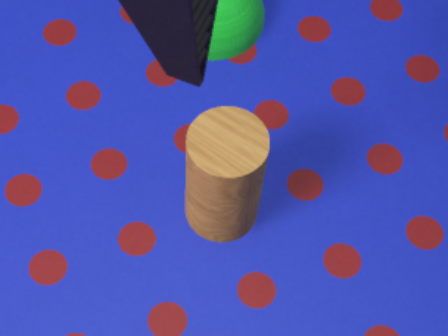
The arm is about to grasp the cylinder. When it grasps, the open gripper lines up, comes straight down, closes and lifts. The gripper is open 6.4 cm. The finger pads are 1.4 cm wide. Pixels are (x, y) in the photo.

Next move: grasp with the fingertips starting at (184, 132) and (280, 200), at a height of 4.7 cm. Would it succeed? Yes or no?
Yes
